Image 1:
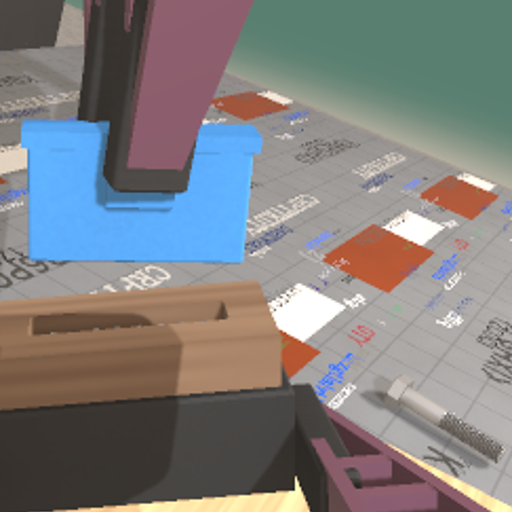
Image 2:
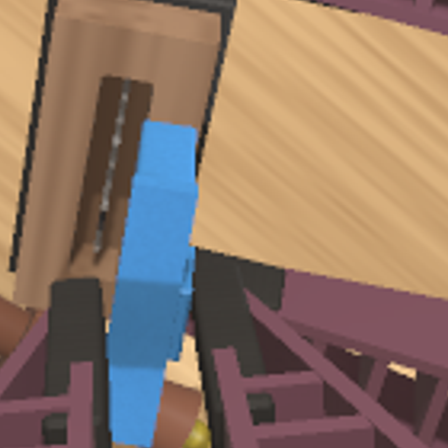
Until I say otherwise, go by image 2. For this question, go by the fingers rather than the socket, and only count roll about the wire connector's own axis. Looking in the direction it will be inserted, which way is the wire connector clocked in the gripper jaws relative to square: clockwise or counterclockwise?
Clockwise
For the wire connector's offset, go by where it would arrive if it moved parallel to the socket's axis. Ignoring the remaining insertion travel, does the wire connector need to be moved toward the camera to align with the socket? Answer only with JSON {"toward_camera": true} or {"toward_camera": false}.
{"toward_camera": false}
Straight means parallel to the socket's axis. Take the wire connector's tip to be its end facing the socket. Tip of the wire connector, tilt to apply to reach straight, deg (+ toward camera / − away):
6°
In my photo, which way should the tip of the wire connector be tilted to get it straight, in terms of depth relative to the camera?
Toward the camera
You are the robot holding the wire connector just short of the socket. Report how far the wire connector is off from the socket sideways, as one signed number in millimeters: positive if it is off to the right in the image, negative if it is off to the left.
+5.3 mm
